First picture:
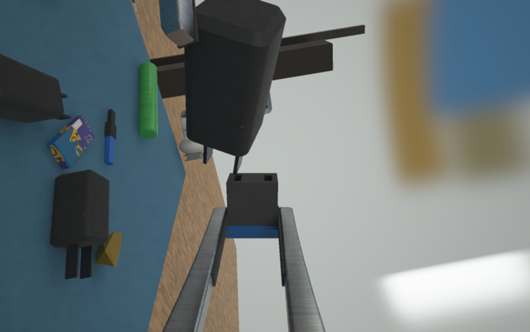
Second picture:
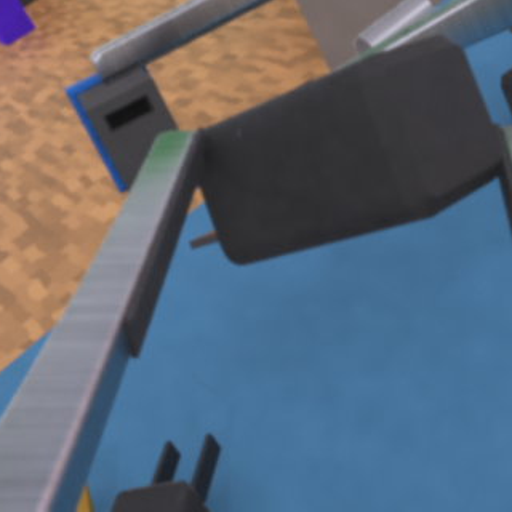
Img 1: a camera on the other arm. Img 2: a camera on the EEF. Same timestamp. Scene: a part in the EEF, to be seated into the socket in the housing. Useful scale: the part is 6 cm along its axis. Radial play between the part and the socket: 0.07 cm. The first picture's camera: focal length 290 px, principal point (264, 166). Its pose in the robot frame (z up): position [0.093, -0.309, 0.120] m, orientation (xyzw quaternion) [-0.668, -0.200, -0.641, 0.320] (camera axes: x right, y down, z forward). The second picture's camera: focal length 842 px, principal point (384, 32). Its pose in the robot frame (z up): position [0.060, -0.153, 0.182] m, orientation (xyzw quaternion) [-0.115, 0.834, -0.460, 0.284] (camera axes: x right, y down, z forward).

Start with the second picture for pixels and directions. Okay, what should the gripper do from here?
Swing the part's back end 24° left and 23° down in the image, pivoting on its leading end. Twist it 13° counterclockwise, as seen from its back end. Move the part 7 mm left and 10 mm up in the image. Then guide it straight in.
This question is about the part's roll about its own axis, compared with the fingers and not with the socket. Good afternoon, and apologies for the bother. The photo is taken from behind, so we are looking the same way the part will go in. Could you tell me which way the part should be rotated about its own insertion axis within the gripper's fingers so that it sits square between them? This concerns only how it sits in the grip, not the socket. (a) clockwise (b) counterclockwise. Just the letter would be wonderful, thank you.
a
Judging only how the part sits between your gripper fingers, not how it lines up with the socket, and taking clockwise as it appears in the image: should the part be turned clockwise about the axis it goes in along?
Yes
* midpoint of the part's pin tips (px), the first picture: (222, 164)
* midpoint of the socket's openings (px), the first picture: (252, 177)
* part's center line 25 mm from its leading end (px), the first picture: (227, 116)
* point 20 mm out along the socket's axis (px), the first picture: (252, 130)
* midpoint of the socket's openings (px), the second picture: (145, 144)
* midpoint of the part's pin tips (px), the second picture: (190, 205)
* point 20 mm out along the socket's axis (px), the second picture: (165, 170)
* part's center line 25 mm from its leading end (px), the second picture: (279, 174)
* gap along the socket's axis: 6 mm
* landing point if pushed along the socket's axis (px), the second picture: (183, 196)
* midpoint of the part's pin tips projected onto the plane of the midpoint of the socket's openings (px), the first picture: (223, 178)
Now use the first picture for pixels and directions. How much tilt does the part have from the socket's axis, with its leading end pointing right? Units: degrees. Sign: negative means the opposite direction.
-7
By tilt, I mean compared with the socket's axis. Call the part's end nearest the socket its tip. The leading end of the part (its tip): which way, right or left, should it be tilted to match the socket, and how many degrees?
Right, 7°
